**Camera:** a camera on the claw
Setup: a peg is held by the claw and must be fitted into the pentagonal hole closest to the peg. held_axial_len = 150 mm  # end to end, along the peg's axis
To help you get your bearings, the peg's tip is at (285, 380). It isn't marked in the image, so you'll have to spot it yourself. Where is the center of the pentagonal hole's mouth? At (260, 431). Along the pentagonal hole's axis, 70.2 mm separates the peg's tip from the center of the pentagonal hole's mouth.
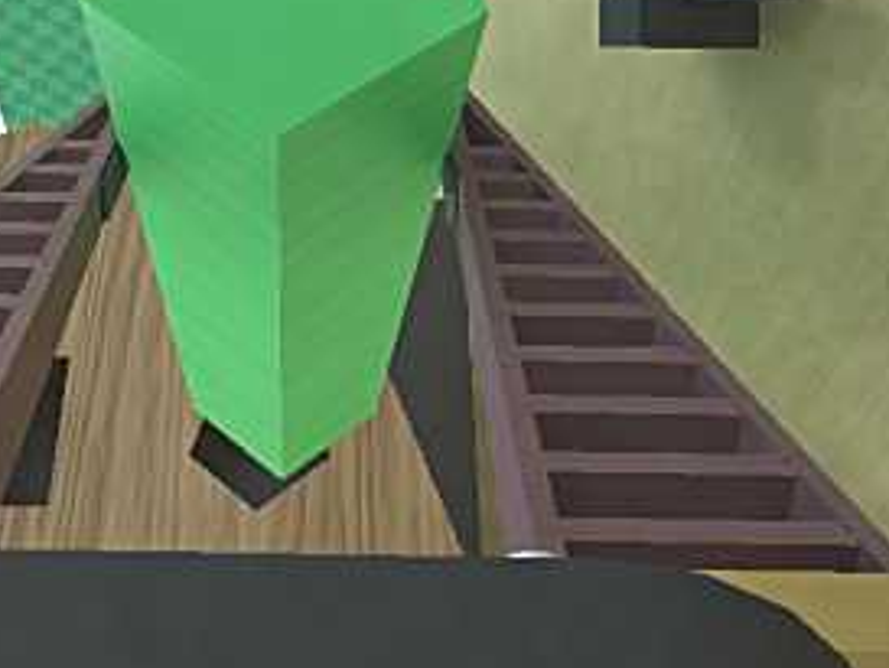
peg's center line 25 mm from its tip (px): (286, 345)
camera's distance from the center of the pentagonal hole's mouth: 30.9 cm
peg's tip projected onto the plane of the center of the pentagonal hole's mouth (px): (295, 453)
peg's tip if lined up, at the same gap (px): (242, 355)

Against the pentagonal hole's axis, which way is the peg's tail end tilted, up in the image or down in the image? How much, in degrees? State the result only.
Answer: 0 deg

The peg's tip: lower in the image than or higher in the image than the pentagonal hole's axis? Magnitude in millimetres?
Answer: 5.5 mm lower

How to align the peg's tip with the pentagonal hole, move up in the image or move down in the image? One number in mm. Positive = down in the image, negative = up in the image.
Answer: -5.5

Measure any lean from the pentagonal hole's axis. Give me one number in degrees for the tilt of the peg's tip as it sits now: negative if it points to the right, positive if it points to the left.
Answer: +2°

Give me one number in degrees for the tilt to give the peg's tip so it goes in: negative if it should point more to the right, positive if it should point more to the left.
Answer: -2°
